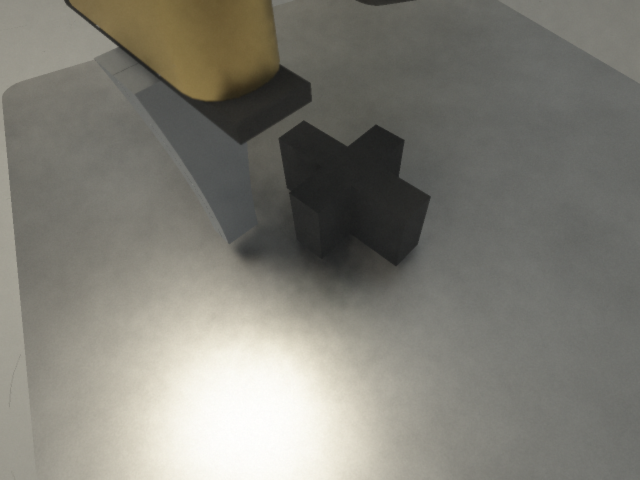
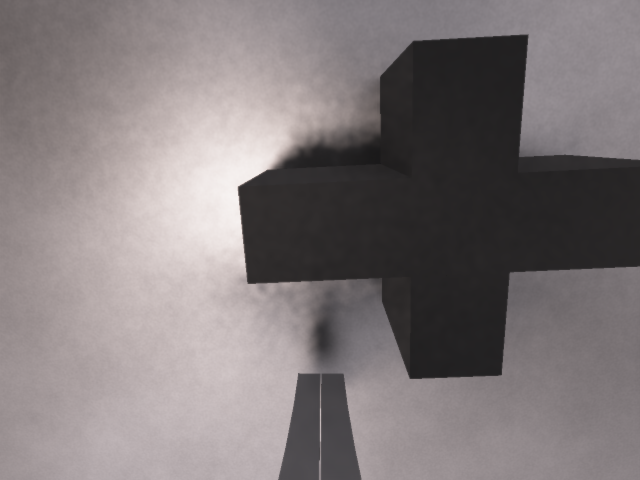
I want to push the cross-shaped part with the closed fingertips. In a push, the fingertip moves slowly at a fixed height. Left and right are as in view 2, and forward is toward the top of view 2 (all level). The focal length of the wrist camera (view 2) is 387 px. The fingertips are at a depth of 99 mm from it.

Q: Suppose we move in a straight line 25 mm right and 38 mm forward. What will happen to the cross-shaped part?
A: It slides, and turns counterclockwise by about 20° (seen from above).

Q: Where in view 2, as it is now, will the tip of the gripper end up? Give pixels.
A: (431, 257)

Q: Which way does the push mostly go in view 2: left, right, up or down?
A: up
